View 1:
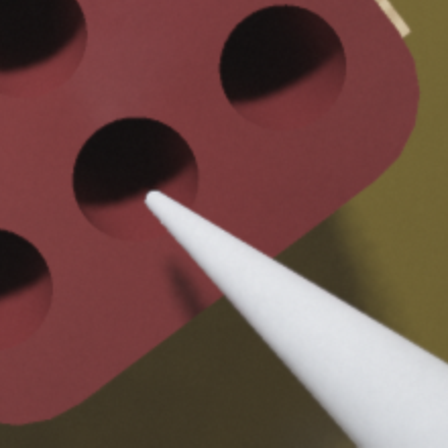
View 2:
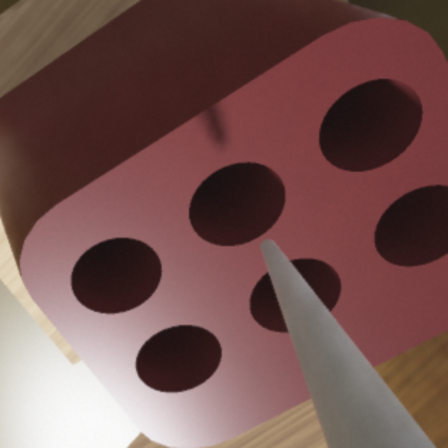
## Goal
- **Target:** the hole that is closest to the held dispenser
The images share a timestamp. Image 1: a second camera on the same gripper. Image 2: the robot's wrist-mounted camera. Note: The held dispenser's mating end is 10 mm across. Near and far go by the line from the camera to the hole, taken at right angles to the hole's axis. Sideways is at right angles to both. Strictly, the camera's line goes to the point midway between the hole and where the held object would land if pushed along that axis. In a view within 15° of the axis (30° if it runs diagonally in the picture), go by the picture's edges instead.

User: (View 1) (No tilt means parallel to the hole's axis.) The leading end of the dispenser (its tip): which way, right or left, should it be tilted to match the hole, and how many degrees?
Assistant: Right, 12°
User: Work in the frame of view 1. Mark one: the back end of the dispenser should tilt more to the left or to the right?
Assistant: left
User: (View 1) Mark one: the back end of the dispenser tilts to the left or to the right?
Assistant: right
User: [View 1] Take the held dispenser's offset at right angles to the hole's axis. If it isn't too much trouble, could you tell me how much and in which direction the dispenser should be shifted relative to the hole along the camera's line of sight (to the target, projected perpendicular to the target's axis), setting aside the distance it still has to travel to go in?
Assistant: 1.3 mm away from the camera
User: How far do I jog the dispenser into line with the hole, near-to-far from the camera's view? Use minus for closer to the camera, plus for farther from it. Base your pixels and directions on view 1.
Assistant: +1.3 mm
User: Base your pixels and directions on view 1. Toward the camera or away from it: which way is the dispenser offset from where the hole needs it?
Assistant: Toward
